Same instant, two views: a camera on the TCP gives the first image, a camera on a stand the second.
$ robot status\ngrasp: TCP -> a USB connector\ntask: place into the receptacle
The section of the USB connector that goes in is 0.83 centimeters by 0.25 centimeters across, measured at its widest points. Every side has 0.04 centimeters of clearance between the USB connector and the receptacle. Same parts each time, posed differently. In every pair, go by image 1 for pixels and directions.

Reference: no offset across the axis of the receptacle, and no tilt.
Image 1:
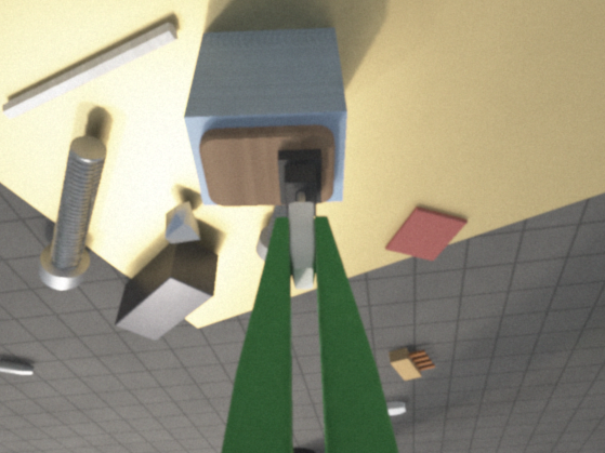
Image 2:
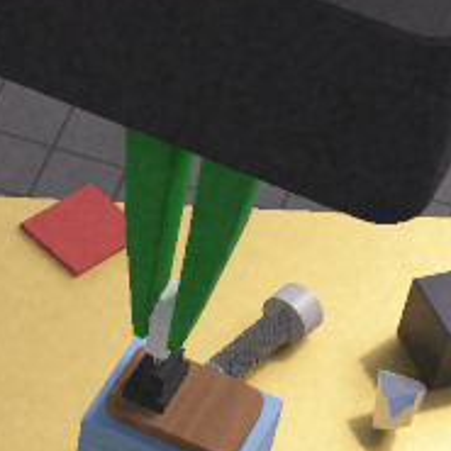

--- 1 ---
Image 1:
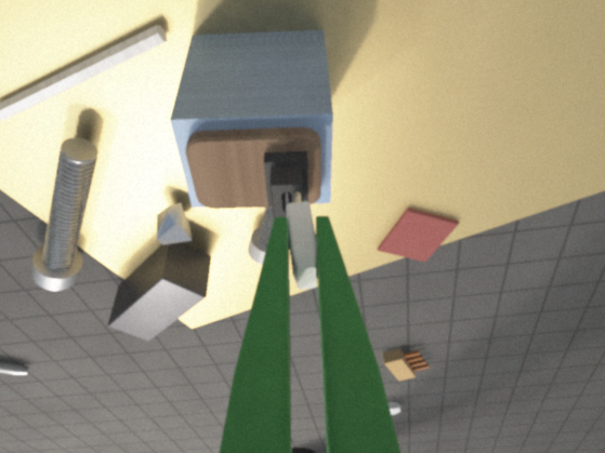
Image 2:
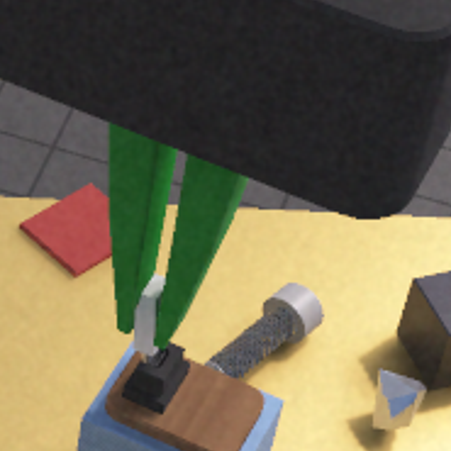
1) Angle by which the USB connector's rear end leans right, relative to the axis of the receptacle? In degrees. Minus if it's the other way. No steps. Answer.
4
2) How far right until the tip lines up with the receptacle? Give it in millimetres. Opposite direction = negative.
-3
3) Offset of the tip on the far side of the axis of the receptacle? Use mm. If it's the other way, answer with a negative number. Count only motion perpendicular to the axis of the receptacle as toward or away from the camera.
-1

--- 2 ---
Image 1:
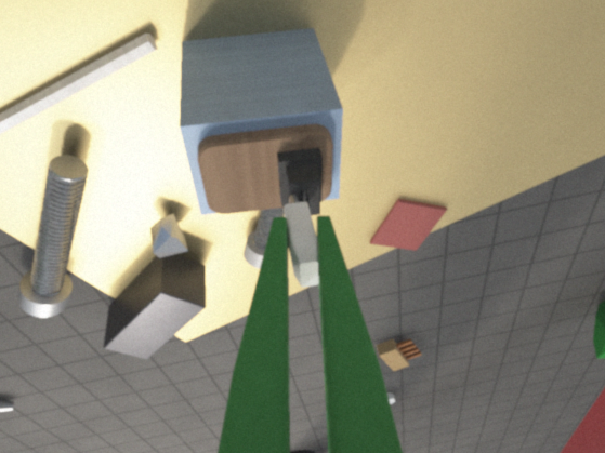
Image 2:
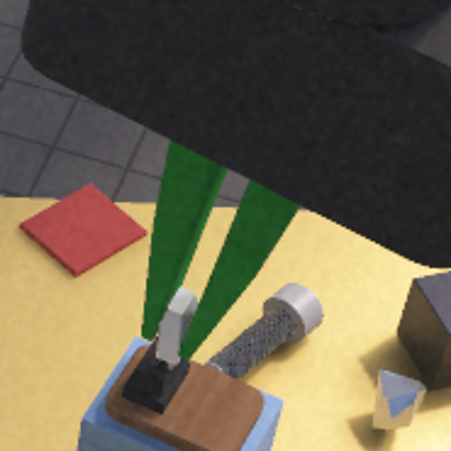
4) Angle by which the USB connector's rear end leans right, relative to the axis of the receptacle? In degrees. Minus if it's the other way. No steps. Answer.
1
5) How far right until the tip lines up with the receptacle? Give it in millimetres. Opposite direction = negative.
4
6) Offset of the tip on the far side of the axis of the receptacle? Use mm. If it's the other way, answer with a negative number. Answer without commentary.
0

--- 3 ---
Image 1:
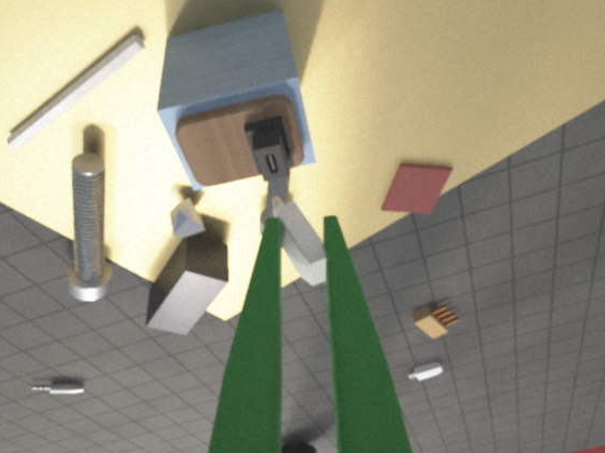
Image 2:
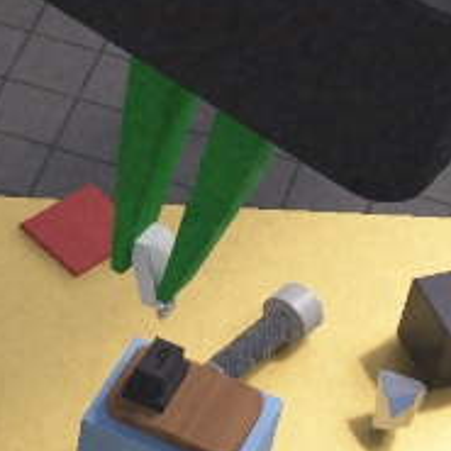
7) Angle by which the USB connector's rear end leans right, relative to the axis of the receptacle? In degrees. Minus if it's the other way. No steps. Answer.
18
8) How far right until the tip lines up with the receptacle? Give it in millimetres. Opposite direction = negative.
0
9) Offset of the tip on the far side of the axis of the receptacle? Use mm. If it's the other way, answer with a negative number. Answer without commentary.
-2

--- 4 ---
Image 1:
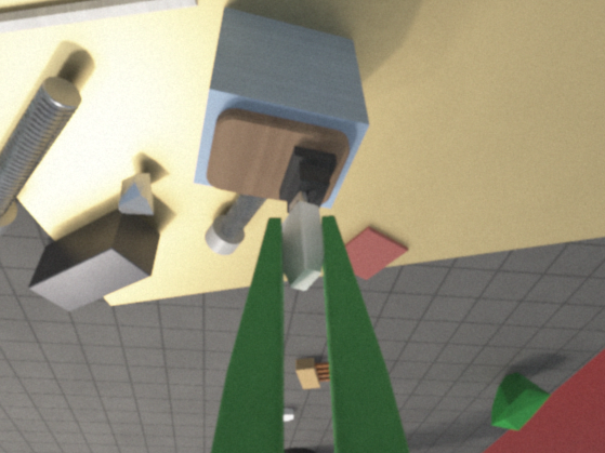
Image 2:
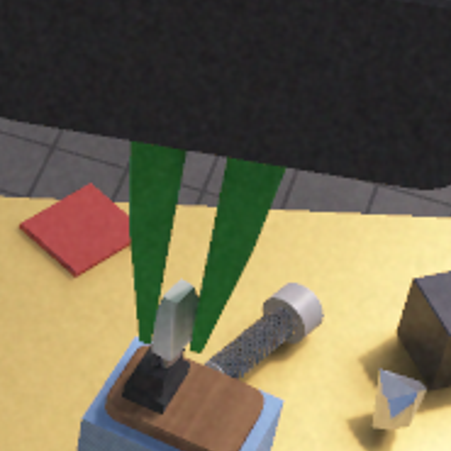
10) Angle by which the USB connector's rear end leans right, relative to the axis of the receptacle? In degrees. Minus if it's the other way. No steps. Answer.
3
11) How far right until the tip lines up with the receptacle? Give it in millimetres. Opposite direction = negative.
3
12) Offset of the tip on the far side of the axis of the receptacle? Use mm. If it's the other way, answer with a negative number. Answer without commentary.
0

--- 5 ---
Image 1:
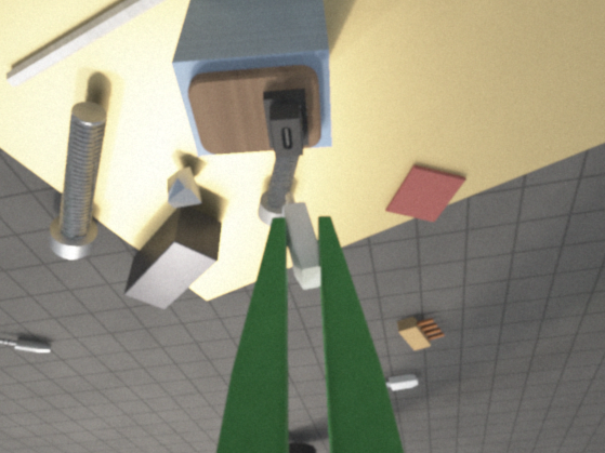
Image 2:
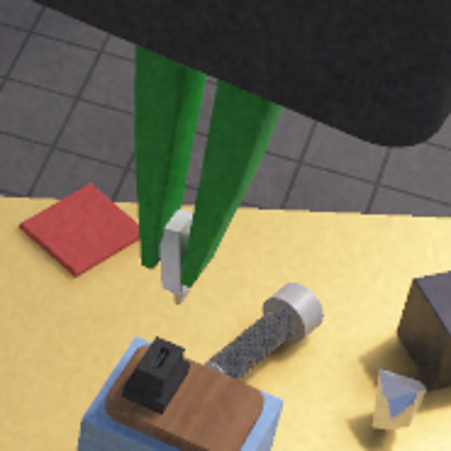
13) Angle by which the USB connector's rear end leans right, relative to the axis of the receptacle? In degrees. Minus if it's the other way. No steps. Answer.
11
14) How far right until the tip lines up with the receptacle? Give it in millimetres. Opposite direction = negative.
-1
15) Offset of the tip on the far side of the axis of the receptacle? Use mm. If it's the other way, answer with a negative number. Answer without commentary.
10
